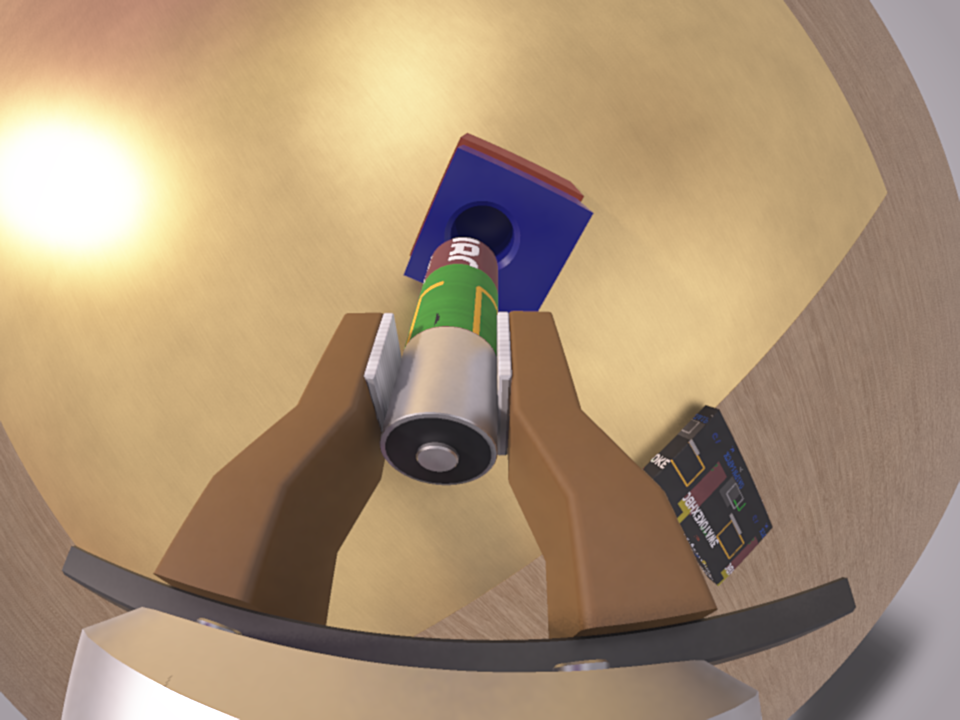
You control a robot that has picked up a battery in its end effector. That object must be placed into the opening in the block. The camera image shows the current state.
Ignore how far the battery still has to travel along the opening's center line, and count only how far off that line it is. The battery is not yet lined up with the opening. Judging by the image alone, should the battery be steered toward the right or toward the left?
Toward the right
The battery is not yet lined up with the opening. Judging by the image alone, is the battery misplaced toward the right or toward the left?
Toward the left
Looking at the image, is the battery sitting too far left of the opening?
Yes
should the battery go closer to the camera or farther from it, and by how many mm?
closer to the camera, 4.6 mm
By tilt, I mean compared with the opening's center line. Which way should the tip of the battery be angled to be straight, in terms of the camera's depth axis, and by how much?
Away from the camera, 8°
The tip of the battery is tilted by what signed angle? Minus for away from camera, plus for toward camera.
+8°
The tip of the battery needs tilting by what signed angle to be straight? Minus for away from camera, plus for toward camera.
-8°
